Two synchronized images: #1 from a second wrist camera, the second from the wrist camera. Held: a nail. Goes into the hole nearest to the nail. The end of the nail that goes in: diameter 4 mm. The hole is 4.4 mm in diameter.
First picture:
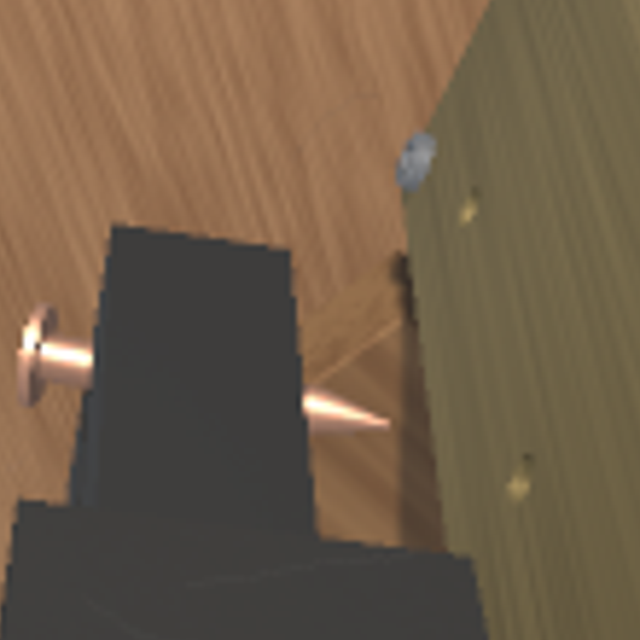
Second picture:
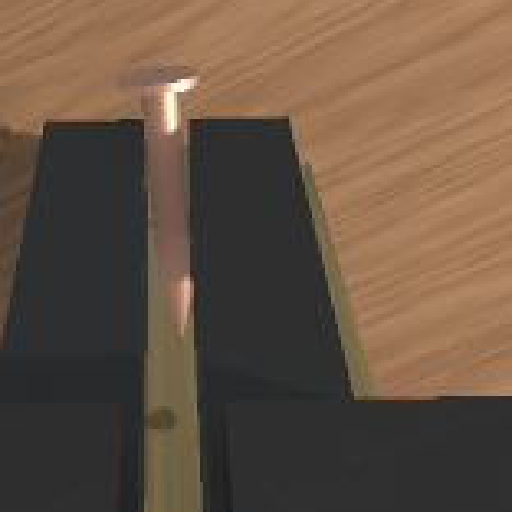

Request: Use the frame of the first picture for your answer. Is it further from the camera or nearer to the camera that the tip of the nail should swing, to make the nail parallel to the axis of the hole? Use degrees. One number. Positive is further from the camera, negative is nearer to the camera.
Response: 16
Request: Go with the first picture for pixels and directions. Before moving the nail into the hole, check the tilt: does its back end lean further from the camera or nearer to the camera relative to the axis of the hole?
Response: Further
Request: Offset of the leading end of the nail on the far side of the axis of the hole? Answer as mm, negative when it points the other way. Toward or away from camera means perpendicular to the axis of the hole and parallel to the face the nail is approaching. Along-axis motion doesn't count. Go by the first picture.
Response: 0.2
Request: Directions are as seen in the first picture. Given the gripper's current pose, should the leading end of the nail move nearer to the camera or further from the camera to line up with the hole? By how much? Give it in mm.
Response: 0.2 mm nearer
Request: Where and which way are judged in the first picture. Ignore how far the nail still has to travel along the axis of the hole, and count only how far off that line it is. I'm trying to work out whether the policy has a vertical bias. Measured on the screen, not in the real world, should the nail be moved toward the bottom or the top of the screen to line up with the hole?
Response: Bottom
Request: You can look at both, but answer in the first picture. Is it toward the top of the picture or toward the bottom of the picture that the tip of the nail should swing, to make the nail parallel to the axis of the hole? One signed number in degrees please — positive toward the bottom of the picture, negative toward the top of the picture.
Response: 7
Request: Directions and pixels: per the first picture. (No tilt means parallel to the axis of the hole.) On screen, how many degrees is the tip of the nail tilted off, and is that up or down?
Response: 7°, up
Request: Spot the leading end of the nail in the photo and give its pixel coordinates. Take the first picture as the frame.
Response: x=389, y=425
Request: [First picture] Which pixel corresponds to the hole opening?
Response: x=521, y=479
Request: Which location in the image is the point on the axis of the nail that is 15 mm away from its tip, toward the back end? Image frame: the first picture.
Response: x=208, y=389
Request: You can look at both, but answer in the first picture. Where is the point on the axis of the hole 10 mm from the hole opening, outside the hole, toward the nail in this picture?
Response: x=409, y=442
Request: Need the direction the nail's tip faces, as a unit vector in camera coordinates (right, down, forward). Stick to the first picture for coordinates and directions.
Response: [0.97, 0.20, -0.12]
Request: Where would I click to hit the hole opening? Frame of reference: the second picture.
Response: x=158, y=418
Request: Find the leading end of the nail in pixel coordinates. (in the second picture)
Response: x=180, y=334
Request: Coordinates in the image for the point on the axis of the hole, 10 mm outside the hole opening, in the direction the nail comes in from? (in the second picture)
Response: x=173, y=350
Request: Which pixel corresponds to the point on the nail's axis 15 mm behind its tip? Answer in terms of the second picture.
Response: x=169, y=210
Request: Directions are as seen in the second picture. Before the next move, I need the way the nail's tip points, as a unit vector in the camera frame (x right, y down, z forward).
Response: [0.09, 0.94, 0.32]
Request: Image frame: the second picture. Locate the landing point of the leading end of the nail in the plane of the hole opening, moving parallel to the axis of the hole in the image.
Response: x=162, y=415
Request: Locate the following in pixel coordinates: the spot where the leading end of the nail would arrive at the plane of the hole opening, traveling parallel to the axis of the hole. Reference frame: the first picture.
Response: x=523, y=470
